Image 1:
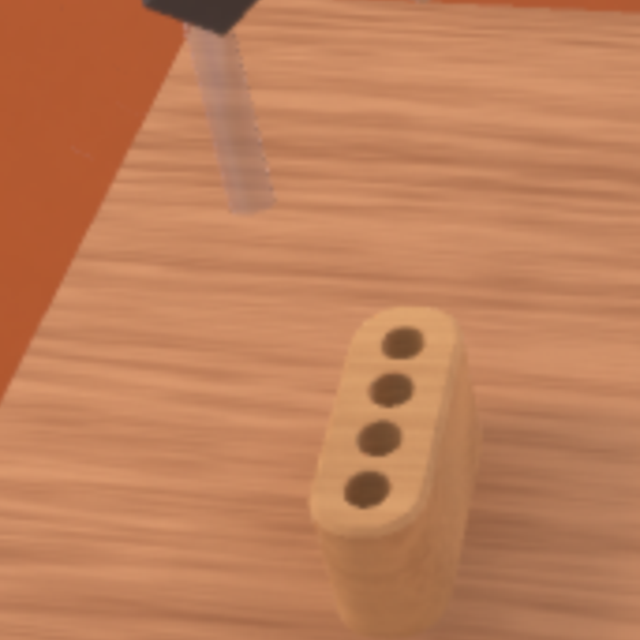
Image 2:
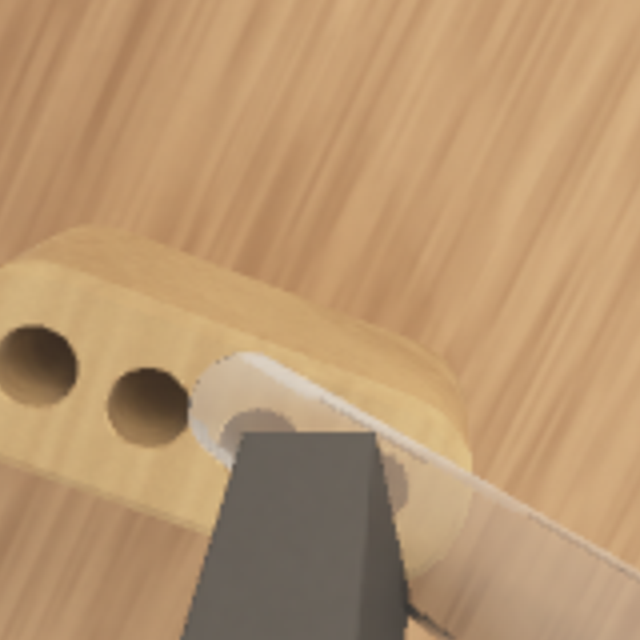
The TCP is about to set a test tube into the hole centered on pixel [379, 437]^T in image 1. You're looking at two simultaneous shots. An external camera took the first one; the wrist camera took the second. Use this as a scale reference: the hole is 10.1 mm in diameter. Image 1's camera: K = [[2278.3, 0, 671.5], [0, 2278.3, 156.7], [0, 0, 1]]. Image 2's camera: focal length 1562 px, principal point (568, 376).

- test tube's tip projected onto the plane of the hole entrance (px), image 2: (296, 294)
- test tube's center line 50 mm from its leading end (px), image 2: (504, 588)
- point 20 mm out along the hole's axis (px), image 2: (116, 451)

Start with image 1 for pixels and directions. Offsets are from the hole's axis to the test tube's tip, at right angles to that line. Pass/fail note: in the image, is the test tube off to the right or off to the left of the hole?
Off to the left

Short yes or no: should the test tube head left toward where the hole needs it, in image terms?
No
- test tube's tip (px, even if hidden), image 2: (240, 405)

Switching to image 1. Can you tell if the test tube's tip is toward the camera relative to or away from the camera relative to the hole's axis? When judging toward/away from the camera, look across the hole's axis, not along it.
away

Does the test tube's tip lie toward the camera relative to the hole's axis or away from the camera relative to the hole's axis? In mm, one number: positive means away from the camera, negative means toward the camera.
+18.3
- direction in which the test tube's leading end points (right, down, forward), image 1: [0.17, 0.94, 0.31]
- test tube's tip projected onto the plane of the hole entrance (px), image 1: (302, 395)

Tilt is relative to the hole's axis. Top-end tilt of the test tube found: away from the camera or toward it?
The top end is tilted 24° away from the camera.

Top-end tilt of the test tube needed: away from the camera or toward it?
The top end needs tilting 24° toward the camera.
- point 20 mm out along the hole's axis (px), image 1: (365, 375)
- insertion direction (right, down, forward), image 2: [-0.09, -0.22, 0.97]
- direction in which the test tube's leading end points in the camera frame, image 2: [-0.49, -0.20, 0.85]
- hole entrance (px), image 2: (148, 408)
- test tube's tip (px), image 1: (253, 207)
